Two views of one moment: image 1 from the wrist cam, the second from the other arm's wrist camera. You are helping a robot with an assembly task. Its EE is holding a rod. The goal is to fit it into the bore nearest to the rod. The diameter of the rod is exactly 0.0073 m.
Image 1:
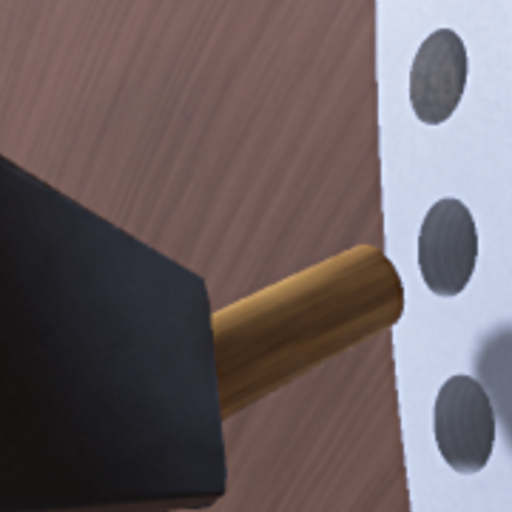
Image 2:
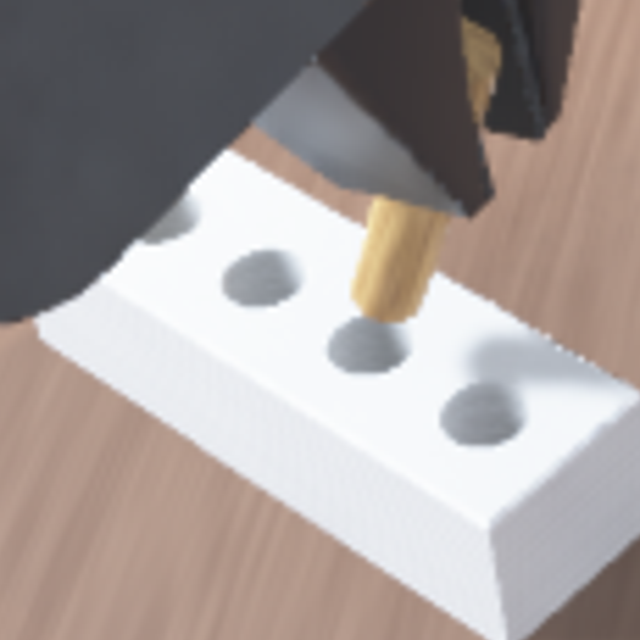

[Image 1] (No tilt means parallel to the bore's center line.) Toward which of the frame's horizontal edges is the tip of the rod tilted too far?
Toward the top edge
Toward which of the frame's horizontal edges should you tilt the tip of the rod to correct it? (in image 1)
Toward the bottom edge
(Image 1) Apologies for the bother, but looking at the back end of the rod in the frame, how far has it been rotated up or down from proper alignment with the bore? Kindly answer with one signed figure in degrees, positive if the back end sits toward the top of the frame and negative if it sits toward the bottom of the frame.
-18.5°
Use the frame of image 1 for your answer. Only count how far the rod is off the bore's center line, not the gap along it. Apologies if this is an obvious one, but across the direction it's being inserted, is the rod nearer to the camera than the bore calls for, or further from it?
nearer
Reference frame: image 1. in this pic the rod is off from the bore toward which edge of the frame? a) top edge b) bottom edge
b
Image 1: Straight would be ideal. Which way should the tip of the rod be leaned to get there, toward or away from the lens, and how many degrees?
Toward the lens, 9.1°
